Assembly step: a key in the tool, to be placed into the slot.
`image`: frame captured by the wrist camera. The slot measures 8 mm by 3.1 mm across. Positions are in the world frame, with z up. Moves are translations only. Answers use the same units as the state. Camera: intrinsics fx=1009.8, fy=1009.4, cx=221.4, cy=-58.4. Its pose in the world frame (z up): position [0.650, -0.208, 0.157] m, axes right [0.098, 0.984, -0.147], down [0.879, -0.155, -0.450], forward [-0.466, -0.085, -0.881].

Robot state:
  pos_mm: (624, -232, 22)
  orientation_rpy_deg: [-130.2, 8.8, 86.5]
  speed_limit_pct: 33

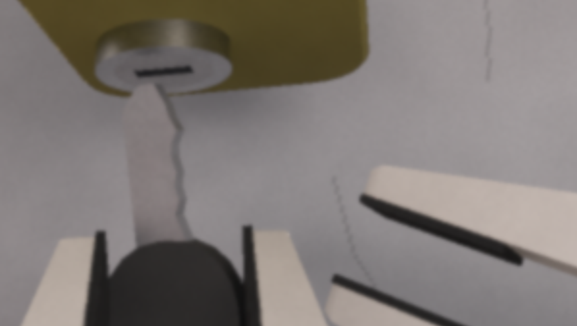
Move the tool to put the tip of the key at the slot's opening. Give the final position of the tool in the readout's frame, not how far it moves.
(622, -230, 20)
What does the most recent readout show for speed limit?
33%
